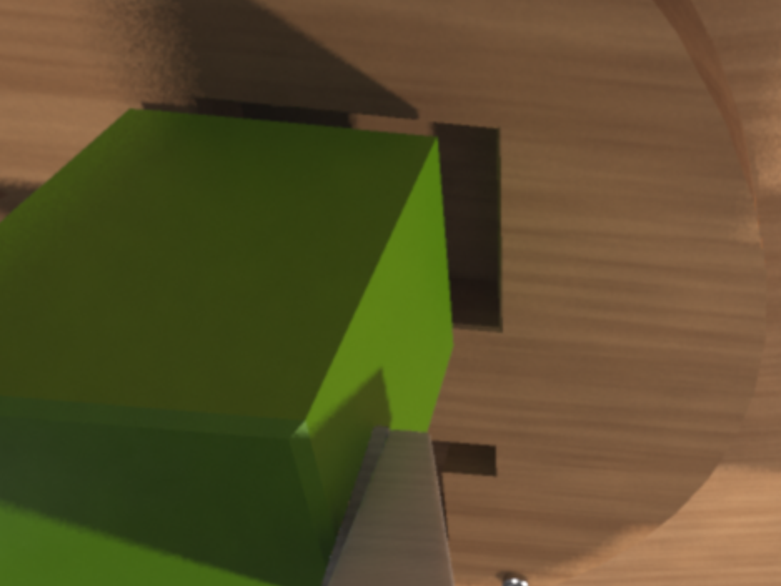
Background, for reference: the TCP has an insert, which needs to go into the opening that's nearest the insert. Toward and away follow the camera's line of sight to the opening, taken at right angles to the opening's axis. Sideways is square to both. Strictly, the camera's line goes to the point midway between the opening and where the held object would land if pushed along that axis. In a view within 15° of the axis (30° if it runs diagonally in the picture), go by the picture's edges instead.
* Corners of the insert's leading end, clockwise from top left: (145, 112), (431, 138), (447, 334), (213, 315)
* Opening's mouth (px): (363, 228)
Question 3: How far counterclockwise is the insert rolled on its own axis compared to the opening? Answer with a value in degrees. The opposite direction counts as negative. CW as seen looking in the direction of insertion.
1
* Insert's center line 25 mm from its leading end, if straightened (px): (242, 362)
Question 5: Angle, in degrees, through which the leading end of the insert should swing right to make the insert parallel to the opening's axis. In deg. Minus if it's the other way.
-1
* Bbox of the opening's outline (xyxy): [192, 99, 498, 330]
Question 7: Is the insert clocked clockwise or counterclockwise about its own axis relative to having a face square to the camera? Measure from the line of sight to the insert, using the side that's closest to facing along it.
Counterclockwise
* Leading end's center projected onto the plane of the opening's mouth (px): (317, 225)
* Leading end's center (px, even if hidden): (312, 234)
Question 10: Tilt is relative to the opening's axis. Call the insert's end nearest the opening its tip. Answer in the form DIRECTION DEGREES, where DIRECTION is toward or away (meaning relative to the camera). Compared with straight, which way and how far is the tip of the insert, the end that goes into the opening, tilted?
away 2
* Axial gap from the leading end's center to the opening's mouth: 2.3 mm
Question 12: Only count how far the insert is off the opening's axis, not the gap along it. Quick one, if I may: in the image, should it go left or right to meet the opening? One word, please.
right
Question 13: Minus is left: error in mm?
-6.3 mm
